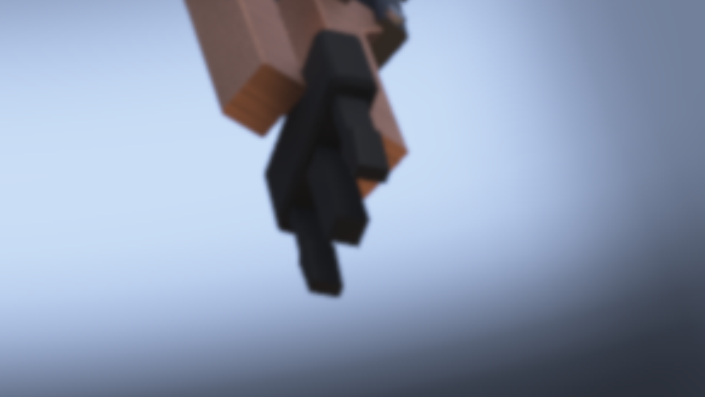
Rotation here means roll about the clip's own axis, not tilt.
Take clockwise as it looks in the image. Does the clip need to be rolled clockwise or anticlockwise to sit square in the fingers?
Clockwise
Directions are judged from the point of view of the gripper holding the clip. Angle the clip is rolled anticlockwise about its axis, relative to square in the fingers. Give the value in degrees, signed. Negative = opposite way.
-22
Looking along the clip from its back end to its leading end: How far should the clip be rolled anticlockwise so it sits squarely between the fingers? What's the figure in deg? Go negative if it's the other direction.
+22
